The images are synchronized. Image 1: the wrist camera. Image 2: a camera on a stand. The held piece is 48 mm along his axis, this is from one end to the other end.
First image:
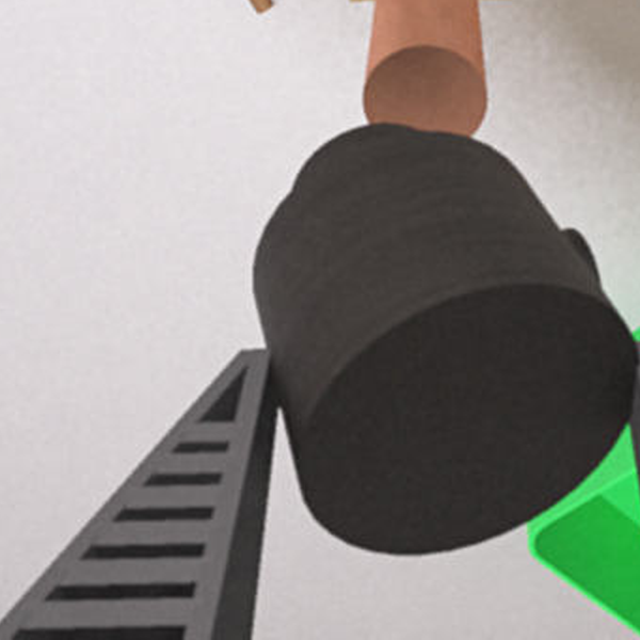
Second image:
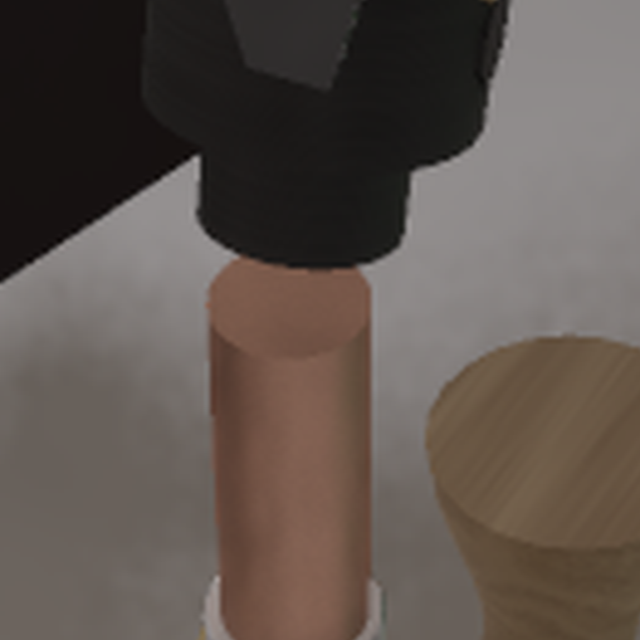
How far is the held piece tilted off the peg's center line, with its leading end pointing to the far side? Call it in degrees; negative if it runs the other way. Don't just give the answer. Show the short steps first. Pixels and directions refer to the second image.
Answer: If it were straight, the held piece would be seen about 48° from end-on
It's seen about 65° from end-on
Its back end leans 65 - 48 = 17° to the far side, so its leading end points to the near side
Answer: -17
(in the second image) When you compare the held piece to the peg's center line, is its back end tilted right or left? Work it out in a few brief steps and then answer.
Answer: Leading end at (300,224)
10 mm back along its center line: (308,148)
If it were straight, that would be at (299,161)
The difference has a component of 9.5 px right
At about 8.27 px/mm, that's 9.5 / 8.27 = 1.1 mm
Its back end leans asin(1.1 / 10) = 6° that way, so its leading end points left
Answer: right
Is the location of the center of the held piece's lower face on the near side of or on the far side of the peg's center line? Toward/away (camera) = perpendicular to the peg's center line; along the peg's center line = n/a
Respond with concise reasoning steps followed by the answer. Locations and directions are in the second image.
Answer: The second image: leading end at (300,224), peg at (289,300)
The first image: leading end at (371,193), peg at (425,101)
Let g be the gap along the axis, d the offset away from the second image's camera, and s the offset to the right in the second image
s ≈ 1.5 mm
In the second image it looks 9.3 mm out along the axis: 0.73 g + 0.68 d = 9.3
In the first image it looks -8.0 mm across the axis (right is positive): 0.94 d + 0.34 s = -8.0
Solving: g = 21.2 mm, d = -9.1 mm
Answer: near side
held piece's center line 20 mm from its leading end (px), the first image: (408,275)
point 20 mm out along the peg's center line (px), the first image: (424,166)
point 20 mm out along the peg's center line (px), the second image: (287,182)
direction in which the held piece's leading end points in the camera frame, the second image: [-0.10, 0.81, 0.58]
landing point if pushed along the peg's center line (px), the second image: (301,349)
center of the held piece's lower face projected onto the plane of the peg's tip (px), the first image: (378,123)
